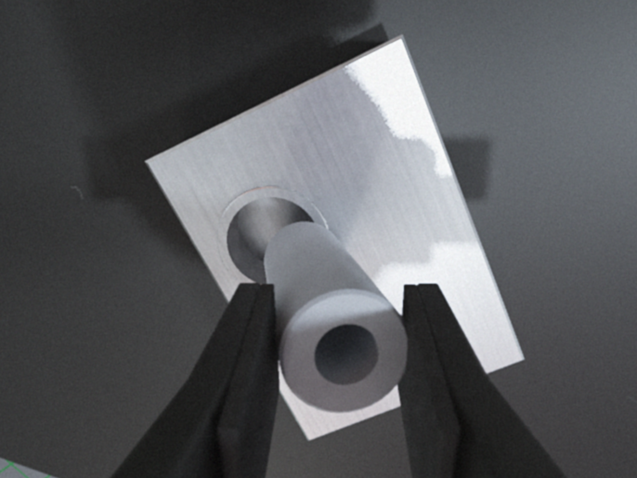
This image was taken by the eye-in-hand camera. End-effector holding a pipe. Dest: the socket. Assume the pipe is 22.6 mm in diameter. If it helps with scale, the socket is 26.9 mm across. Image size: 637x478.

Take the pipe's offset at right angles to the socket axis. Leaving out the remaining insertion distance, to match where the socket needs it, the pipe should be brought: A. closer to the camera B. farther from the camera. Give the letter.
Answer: A
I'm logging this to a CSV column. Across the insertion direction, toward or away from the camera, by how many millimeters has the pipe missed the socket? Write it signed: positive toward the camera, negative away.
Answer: -1.7
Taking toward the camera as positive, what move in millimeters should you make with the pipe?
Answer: 1.7 mm
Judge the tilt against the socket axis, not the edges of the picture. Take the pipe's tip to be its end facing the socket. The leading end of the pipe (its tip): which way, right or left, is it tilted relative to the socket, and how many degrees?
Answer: Left, 8°
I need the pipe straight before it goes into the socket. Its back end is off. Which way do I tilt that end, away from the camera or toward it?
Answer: Away from the camera.
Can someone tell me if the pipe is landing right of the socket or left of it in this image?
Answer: It's landing right of it.
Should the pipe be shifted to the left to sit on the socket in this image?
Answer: Yes
